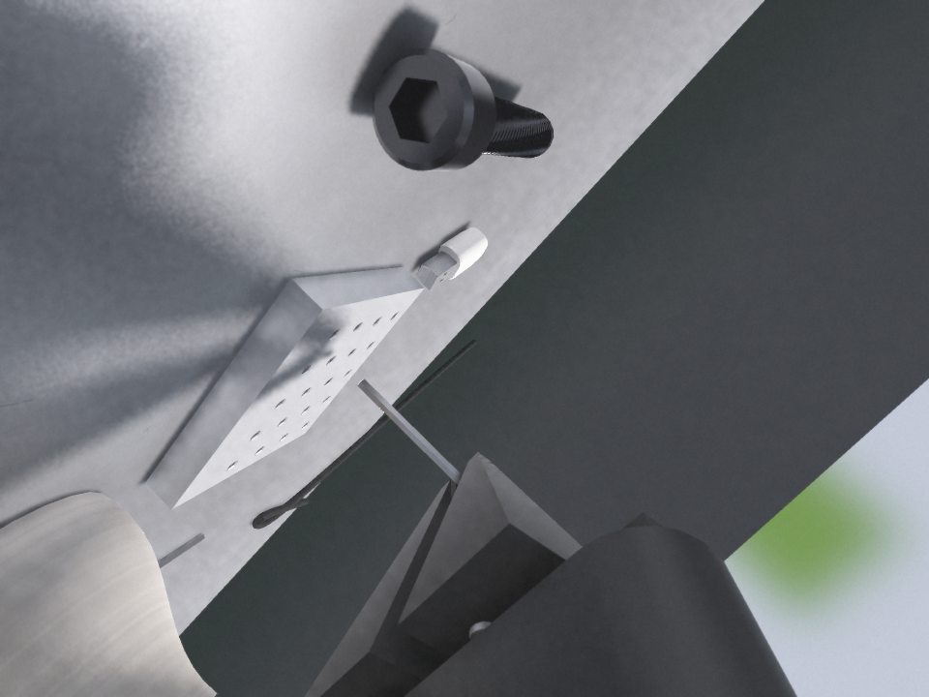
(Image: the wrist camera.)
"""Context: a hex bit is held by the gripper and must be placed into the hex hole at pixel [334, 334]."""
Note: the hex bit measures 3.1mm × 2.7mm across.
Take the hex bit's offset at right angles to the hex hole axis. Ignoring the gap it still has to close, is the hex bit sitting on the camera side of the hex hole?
No
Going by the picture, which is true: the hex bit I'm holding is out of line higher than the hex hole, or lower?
lower
